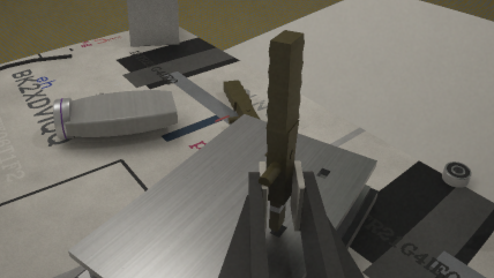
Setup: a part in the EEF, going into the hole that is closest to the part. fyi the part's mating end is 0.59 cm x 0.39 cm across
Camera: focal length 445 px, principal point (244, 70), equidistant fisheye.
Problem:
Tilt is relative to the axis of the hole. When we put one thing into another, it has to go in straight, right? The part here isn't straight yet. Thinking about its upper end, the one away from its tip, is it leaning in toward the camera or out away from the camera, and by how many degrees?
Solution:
Out away from the camera, 2.3 degrees.
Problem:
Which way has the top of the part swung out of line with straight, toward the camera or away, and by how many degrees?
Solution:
Away from the camera, 2.3°
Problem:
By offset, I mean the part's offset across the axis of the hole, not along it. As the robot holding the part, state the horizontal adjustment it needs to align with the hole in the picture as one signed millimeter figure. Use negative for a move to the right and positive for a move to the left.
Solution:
-0.9 mm
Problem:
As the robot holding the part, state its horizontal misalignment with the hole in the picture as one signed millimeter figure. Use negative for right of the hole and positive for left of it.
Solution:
+0.9 mm
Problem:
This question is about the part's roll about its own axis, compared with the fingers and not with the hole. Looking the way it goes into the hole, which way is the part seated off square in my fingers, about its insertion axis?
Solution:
Clockwise
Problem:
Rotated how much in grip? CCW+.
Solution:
-28.5°
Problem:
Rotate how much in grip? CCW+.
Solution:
+28.5°
